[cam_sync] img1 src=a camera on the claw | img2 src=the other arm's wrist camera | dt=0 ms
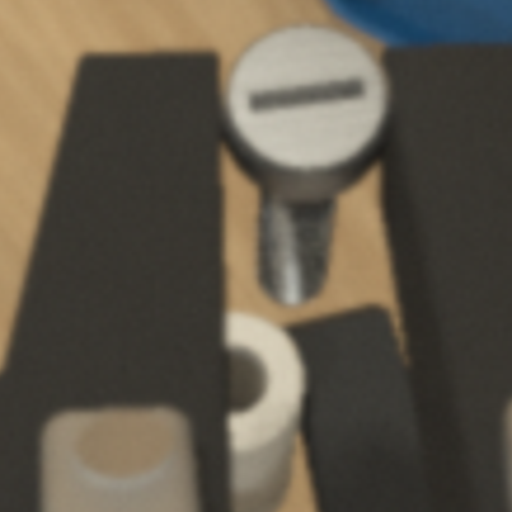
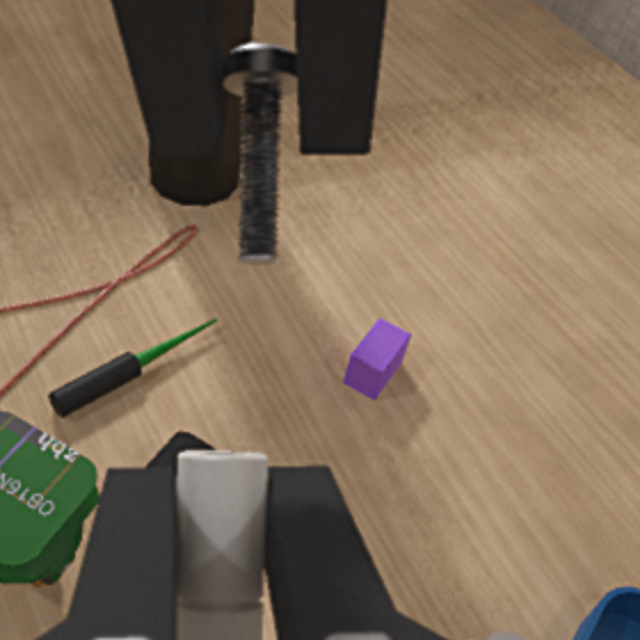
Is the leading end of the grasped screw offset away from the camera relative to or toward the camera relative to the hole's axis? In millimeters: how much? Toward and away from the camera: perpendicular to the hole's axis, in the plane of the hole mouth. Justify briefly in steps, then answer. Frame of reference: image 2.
Image 2: tip at (257, 261), hole at (223, 453)
Image 1: tip at (291, 271), hole at (234, 379)
Let g be the gap along the axis, d the offset away from image 2's camera, and s the offset to the right in image 2
s ≈ 4.1 mm
In image 2 it looks 27.1 mm out along the axis: 1.0 g + 0.05 d = 27.1
In image 1 it looks 8.0 mm out along the axis: 0.32 g + 0.93 d + 0.16 s = 8.0
Solving: g = 27.2 mm, d = -1.5 mm
=> 1.5 mm toward

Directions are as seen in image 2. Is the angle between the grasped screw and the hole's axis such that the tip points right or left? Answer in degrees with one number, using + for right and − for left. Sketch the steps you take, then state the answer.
Tip at (257, 261)
20 mm back along its center line: (261, 124)
If it were straight, that would be at (261, 124)
The difference has a component of 0.0 px right
At about 6.93 px/mm, that's 0.0 / 6.93 = 0.0 mm
Its rear end leans asin(0.0 / 20) = 0° that way
=> 0
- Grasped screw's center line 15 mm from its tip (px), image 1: (298, 191)
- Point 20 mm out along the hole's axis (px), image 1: (236, 295)
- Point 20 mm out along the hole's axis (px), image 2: (227, 312)
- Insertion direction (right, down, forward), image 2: [-0.03, 0.99, -0.10]
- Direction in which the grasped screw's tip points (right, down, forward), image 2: [-0.03, 0.99, -0.10]
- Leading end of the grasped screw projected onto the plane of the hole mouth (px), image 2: (252, 455)
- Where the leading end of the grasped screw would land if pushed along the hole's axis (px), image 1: (281, 388)
